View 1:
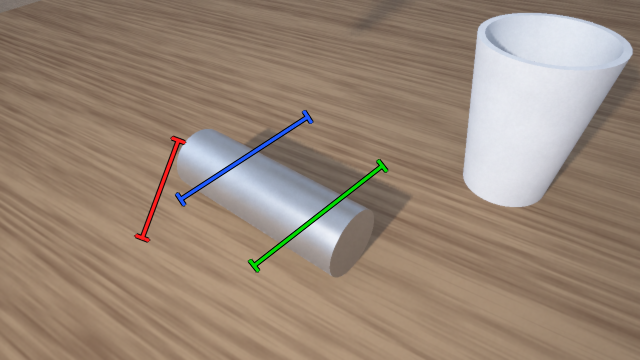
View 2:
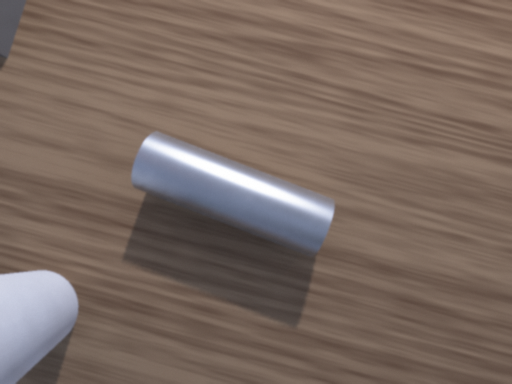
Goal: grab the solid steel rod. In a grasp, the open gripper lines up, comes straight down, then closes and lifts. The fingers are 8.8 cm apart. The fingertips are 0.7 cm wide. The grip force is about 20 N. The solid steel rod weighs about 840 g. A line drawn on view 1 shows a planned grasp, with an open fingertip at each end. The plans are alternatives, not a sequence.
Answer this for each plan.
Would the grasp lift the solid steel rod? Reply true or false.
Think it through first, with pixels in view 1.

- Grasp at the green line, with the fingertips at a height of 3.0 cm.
Open fingertips: (254, 265) and (382, 165)
Way in: clear.
The fingers overlap it by 0.6 cm from their tips.
They meet a corner or a slope.
That's too steep for friction to hold.
Answer: false

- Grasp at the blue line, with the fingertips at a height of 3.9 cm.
Open fingertips: (180, 199) and (307, 116)
Way in: clear.
Between the pads: nothing. They close 0.4 cm short of it.
Answer: false
